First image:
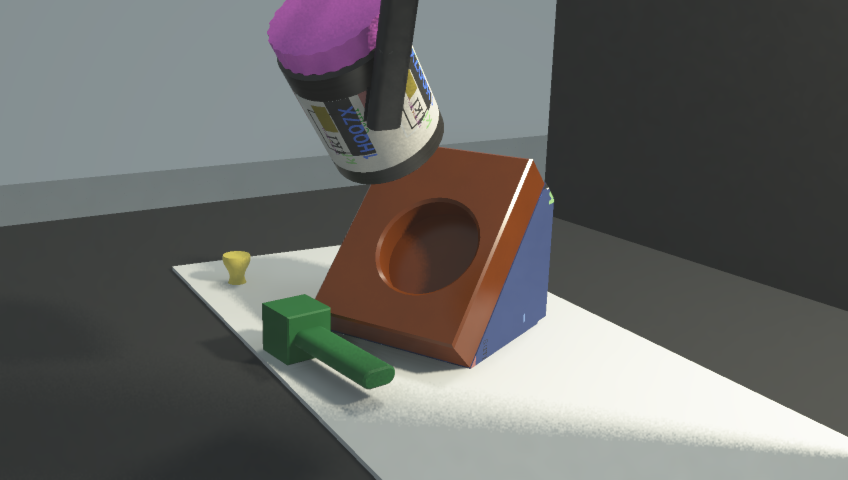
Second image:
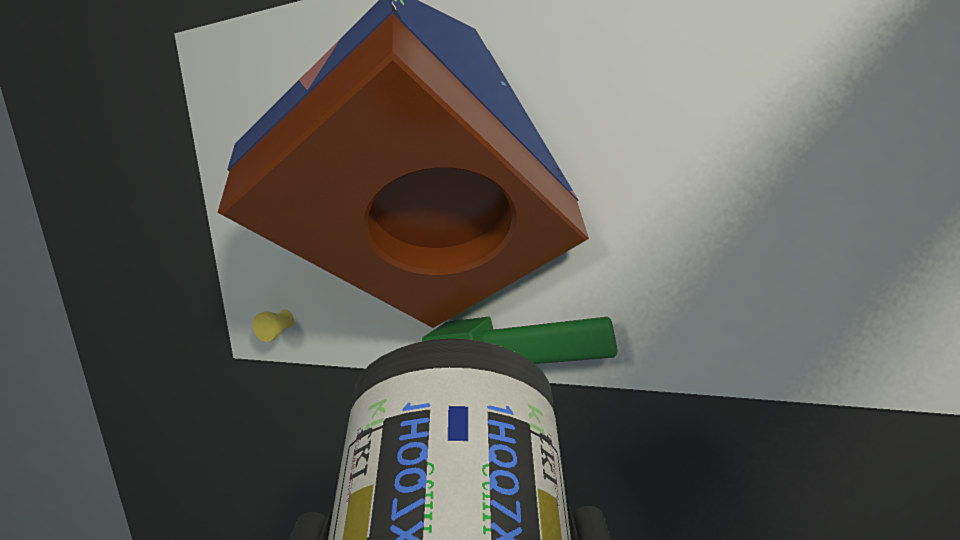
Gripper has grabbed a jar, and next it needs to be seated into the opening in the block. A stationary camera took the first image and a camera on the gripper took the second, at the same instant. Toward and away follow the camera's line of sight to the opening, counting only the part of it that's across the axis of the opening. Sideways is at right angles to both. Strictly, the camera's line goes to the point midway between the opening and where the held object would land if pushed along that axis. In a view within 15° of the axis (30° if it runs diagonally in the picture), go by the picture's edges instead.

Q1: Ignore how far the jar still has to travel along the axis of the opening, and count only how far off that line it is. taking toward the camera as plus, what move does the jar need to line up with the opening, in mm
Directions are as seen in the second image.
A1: -17 mm
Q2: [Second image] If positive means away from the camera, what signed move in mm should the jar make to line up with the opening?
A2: +17 mm
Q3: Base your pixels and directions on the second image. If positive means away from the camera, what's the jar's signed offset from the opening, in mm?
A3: -17 mm
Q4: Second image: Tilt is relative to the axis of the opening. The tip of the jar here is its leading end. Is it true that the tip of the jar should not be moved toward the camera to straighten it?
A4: No
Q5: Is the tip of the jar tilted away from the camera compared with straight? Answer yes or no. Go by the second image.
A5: yes
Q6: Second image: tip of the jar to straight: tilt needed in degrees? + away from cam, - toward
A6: -6°
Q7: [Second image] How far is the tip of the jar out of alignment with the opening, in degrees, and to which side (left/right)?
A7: 5 degrees, right
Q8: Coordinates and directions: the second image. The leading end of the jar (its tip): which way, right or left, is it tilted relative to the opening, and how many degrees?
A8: Right, 5°
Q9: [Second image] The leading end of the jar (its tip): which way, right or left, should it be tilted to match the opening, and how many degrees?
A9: Left, 5°
